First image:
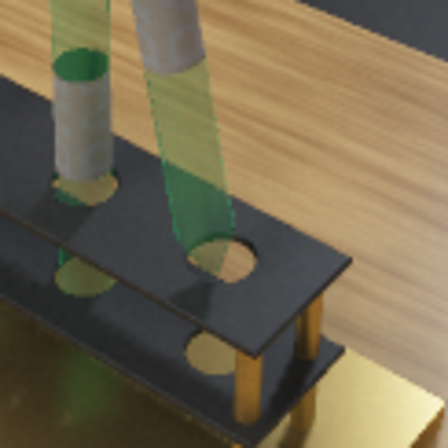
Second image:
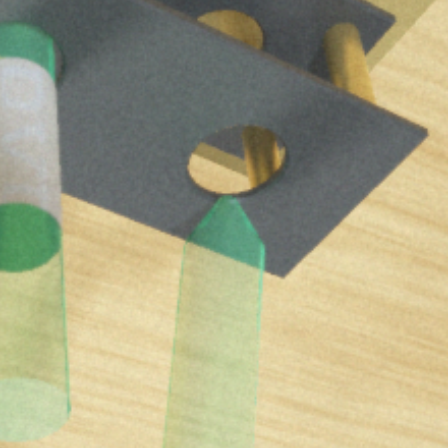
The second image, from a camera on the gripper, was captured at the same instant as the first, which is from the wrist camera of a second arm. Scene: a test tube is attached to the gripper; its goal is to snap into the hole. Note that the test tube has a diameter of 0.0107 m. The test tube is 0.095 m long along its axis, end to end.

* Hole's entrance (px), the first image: [221, 257]
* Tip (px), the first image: [212, 270]
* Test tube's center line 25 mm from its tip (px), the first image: [192, 162]
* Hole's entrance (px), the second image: [237, 165]
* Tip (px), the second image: [227, 203]
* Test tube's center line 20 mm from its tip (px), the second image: [218, 310]
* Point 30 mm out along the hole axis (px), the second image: [264, 338]
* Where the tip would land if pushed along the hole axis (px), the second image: [226, 195]
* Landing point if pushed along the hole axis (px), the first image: [212, 276]
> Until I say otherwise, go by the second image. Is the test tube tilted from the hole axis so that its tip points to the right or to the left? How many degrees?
Right, 9°
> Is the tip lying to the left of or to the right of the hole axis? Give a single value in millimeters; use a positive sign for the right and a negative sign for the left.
-2.0
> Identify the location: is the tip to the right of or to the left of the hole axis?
Left
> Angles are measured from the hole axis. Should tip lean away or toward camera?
toward
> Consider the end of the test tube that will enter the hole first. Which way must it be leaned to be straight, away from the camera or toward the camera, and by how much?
Toward the camera, 4°
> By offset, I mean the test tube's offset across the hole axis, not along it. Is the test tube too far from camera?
Yes
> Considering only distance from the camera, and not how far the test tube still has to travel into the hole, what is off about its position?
It is too far from the camera
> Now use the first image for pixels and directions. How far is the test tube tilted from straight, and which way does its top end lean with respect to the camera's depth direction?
3 degrees, top end away from the camera
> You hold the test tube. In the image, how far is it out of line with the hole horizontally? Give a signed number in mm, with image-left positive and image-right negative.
+1.6 mm
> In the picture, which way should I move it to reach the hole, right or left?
right
